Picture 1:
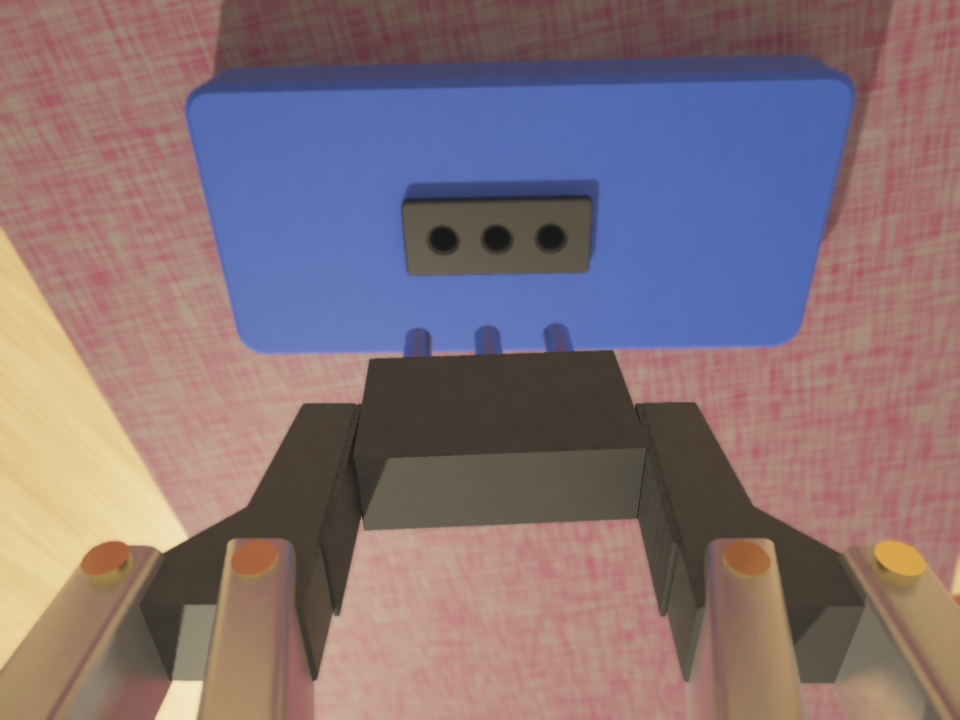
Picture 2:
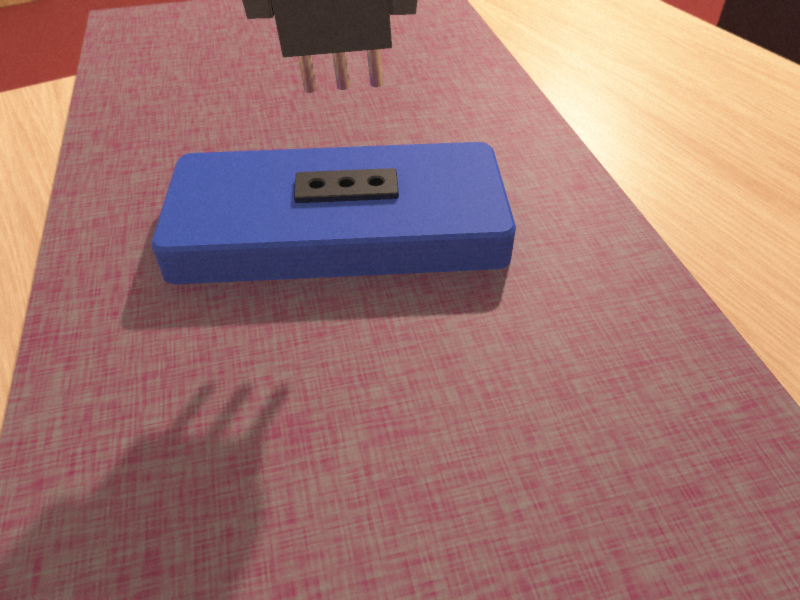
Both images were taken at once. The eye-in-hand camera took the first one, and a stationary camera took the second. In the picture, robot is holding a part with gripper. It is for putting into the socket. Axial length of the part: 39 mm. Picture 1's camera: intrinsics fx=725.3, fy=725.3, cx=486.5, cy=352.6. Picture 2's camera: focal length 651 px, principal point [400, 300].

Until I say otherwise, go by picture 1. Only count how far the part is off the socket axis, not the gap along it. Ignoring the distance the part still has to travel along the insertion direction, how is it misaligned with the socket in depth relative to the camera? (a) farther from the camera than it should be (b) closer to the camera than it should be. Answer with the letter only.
a
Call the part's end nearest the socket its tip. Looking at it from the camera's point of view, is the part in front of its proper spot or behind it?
behind
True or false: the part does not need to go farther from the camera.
True
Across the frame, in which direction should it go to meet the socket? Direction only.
right
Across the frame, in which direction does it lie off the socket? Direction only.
left
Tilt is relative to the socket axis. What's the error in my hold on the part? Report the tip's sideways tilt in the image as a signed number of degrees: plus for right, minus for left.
-3°
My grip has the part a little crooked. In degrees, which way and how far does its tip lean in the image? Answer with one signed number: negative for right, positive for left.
3°
